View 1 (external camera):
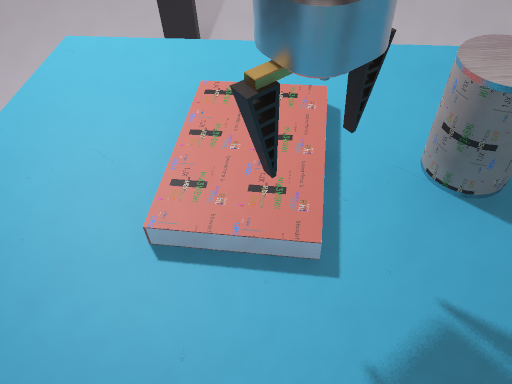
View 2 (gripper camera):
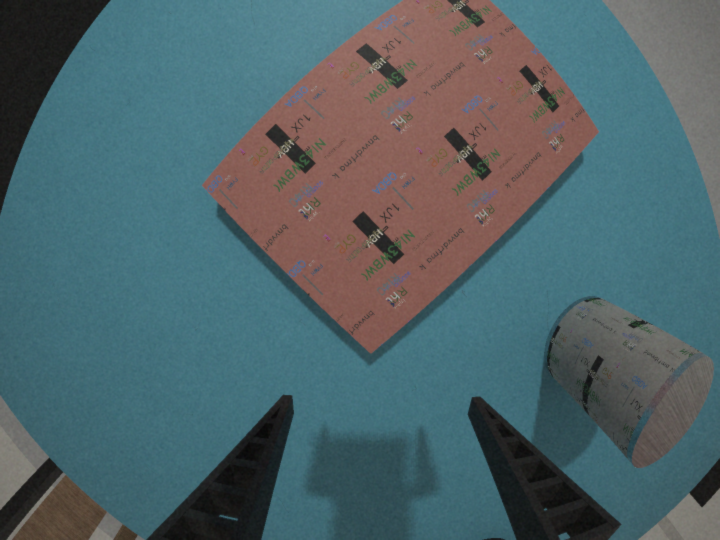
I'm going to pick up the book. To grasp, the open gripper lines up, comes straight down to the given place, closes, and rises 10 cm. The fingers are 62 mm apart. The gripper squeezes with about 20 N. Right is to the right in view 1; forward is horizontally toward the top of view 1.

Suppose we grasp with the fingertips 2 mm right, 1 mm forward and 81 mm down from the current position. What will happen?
It slips out as the fingers close.
